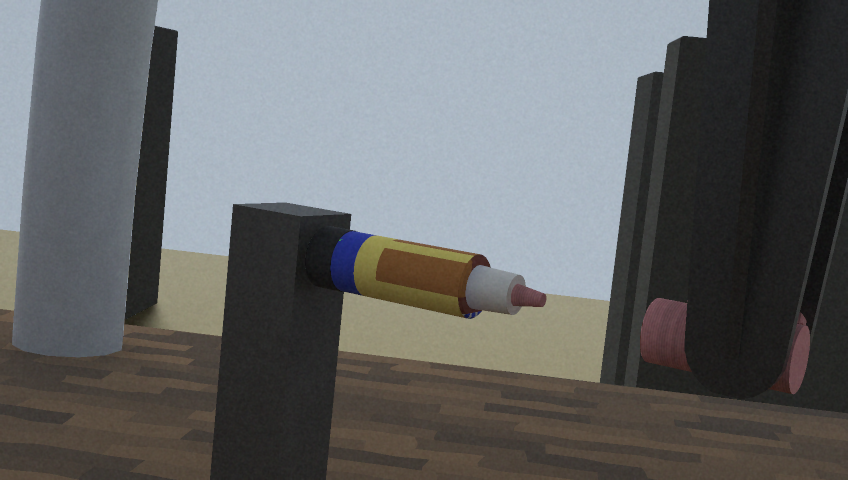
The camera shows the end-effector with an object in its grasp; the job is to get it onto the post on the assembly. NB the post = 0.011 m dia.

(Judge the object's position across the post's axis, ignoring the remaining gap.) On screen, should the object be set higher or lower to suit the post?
higher
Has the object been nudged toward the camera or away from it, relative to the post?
Away from it
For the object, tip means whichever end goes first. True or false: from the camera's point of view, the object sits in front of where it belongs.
False
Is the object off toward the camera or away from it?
away
